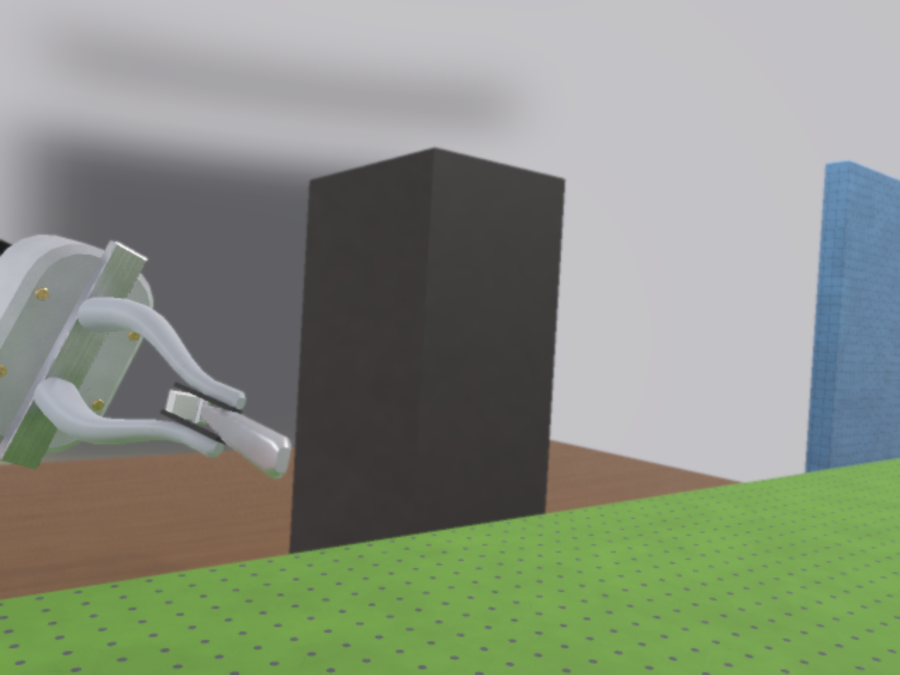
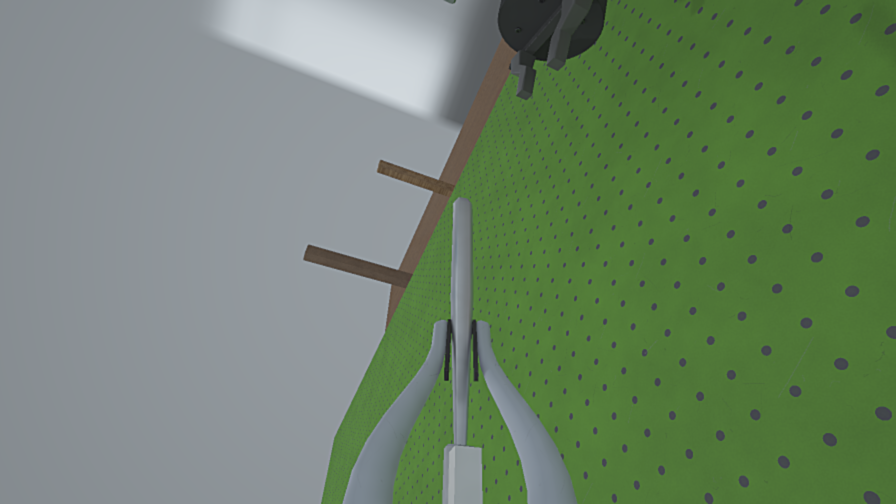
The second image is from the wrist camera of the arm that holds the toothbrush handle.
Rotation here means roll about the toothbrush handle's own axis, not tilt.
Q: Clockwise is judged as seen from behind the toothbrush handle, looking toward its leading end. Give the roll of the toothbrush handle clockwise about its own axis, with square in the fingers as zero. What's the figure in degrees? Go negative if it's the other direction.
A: 14
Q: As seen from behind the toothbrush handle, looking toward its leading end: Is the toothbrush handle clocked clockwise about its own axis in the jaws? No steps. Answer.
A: yes
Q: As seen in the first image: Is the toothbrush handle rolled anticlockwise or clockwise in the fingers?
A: anticlockwise
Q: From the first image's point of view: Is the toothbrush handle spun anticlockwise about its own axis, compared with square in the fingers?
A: yes
